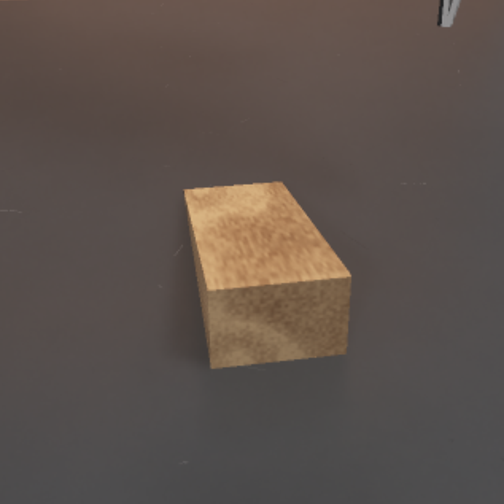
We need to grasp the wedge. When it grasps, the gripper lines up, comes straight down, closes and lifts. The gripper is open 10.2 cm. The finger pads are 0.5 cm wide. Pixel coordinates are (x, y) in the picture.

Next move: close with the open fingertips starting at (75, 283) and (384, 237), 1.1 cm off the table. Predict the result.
It's held firmly, and lifts cleanly.
